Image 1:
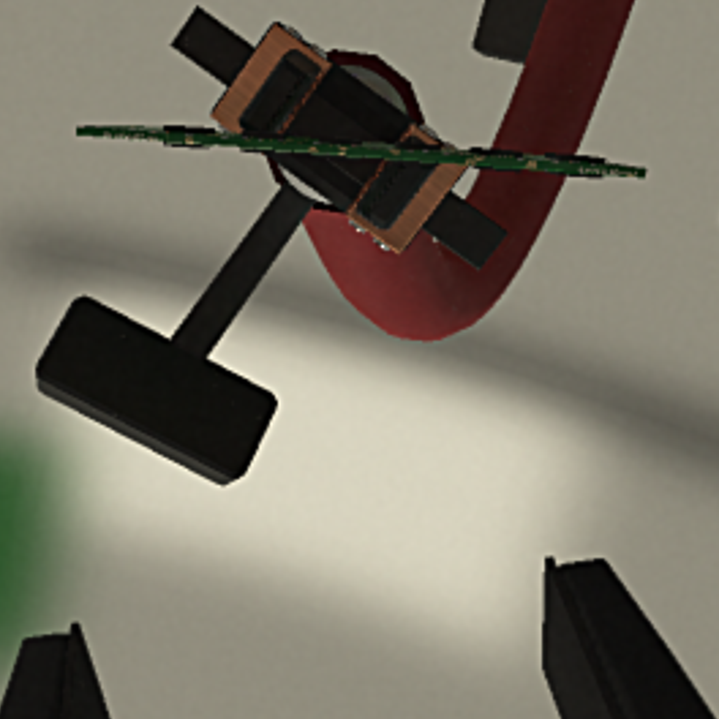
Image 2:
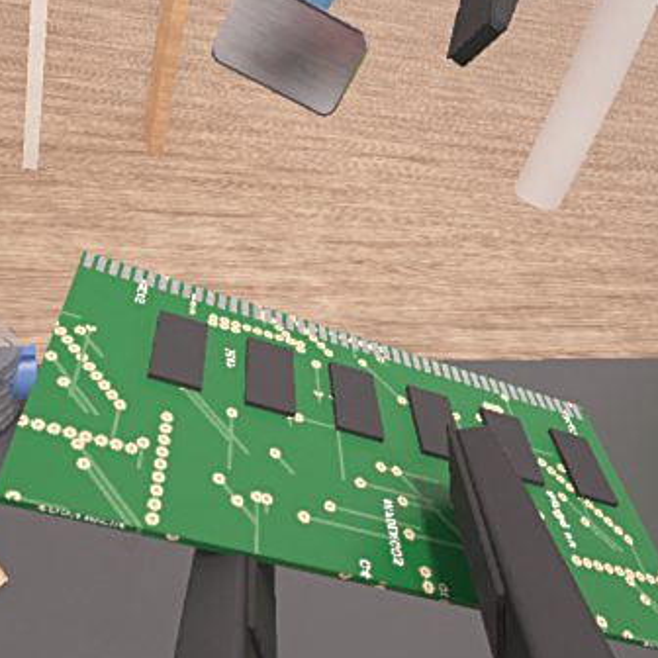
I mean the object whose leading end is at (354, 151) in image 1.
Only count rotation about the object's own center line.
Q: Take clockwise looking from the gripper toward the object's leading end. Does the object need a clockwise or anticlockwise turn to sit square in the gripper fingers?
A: anticlockwise
